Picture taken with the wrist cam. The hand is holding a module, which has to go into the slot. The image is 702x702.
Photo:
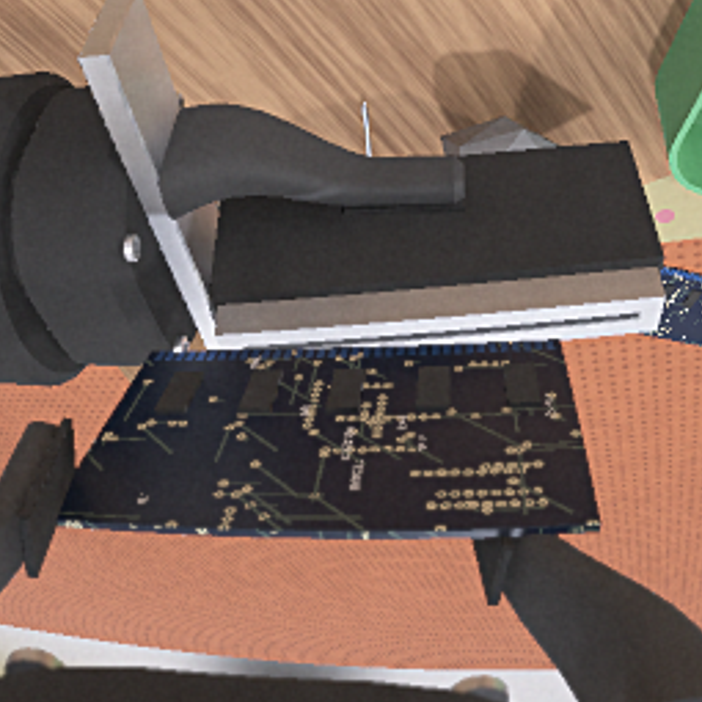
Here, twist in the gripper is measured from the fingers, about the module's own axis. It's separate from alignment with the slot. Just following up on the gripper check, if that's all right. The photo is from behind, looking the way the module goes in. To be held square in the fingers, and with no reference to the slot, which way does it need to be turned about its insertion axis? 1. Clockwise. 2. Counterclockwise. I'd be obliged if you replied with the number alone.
1

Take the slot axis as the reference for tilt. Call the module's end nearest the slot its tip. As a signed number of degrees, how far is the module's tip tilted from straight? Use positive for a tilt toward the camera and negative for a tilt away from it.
-29°

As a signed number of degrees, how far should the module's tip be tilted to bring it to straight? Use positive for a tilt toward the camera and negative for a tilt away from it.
+29°

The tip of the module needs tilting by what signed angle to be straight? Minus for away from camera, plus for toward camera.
+29°

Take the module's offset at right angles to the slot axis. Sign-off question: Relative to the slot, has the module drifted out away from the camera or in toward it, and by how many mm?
In toward the camera, 4.3 mm

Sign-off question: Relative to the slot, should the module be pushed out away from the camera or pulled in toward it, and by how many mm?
Out away from the camera, 4.3 mm

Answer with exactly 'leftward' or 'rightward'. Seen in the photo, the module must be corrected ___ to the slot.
rightward

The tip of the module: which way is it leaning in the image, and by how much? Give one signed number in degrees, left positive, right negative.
-4°

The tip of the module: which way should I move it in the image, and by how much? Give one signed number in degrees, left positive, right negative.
4°
